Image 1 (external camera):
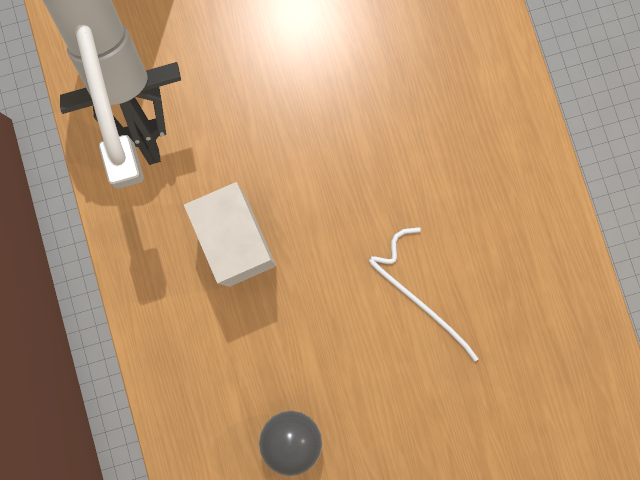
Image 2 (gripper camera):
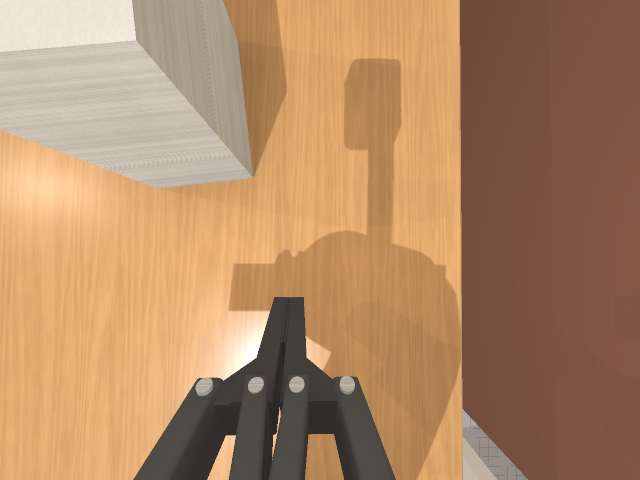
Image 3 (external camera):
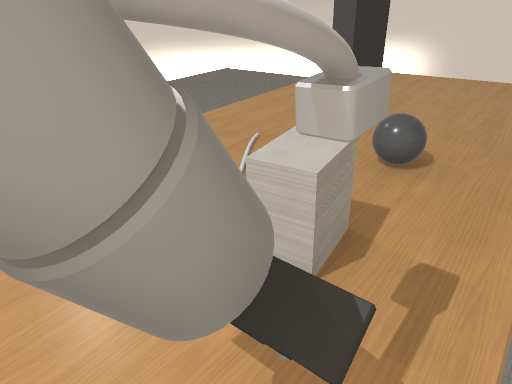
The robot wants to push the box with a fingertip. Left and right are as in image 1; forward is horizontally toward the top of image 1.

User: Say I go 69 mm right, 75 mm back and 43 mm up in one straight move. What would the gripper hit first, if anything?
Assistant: The box
